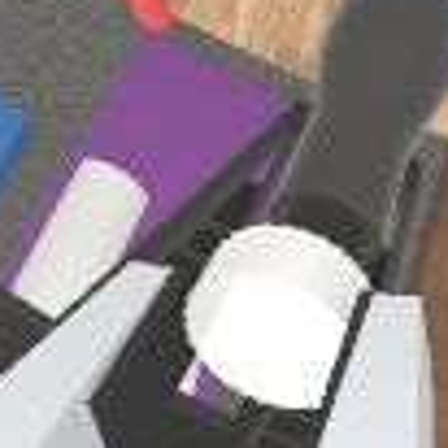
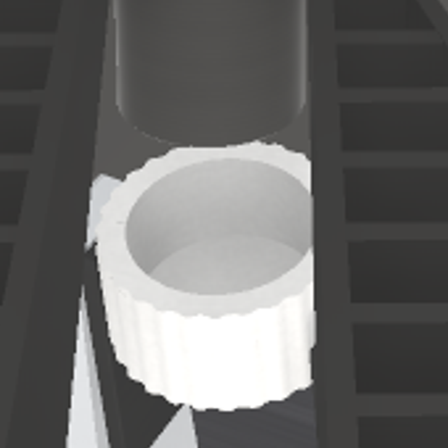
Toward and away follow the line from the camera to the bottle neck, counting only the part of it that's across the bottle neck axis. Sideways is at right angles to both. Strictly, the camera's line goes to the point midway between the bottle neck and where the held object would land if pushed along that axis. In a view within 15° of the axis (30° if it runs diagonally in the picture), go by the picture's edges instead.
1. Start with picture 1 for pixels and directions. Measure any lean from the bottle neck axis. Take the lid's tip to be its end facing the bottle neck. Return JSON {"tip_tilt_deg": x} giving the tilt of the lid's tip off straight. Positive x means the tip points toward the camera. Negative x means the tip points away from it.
{"tip_tilt_deg": -12}
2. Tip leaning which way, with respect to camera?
Away from the camera.
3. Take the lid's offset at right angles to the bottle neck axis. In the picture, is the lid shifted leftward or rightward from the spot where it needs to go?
It's shifted leftward.
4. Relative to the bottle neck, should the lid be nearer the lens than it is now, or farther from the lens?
Nearer
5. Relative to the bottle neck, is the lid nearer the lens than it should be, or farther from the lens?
Farther
